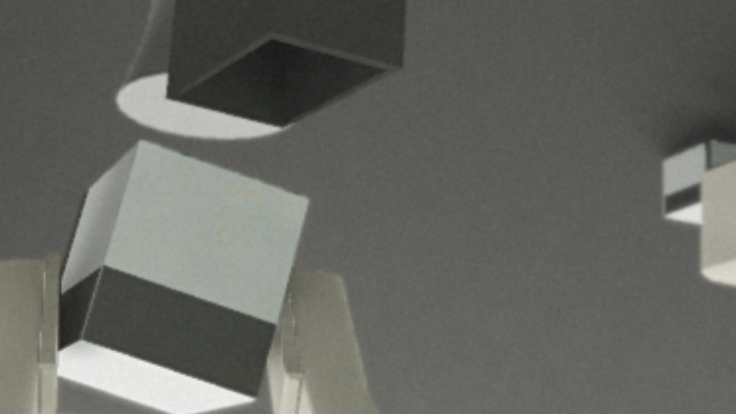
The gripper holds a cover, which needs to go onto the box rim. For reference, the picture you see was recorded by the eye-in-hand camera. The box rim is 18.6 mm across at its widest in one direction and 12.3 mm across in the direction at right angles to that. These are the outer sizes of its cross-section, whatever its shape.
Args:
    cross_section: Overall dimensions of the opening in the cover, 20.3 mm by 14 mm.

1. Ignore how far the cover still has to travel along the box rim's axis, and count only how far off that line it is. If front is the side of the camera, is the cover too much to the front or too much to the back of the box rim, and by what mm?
Too much to the back, 17.0 mm.

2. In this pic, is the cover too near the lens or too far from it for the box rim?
Too far

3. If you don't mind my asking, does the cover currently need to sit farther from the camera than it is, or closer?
closer

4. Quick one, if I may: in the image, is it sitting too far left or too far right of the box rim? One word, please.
left

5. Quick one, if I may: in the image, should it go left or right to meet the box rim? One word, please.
right

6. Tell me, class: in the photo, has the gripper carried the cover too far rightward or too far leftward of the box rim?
It has carried it too far leftward.

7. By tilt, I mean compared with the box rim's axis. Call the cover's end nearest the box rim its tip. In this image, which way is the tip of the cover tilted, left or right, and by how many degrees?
Right, 10 degrees
